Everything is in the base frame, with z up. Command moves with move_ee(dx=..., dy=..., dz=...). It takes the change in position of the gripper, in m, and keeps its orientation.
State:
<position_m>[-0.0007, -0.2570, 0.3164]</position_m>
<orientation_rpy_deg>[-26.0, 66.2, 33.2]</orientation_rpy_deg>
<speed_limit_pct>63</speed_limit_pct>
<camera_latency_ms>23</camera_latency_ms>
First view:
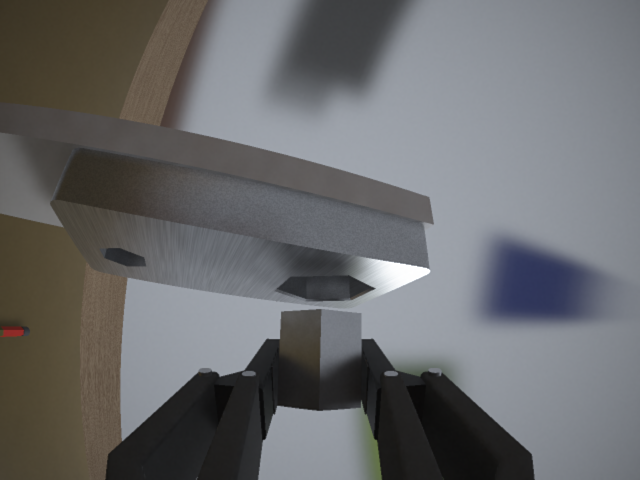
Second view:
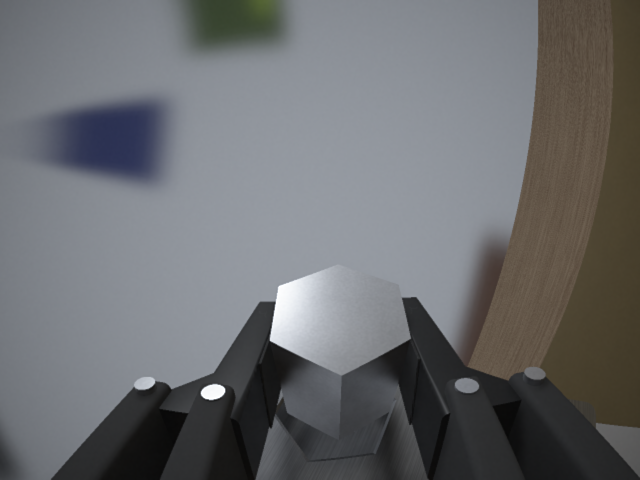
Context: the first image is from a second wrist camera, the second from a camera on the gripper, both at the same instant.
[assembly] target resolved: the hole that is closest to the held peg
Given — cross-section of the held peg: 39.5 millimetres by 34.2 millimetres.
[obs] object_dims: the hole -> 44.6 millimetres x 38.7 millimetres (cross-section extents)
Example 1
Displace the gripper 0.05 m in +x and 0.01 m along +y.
move_ee(dx=0.0500, dy=0.0100, dz=0.0000)
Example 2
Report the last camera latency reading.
23 ms
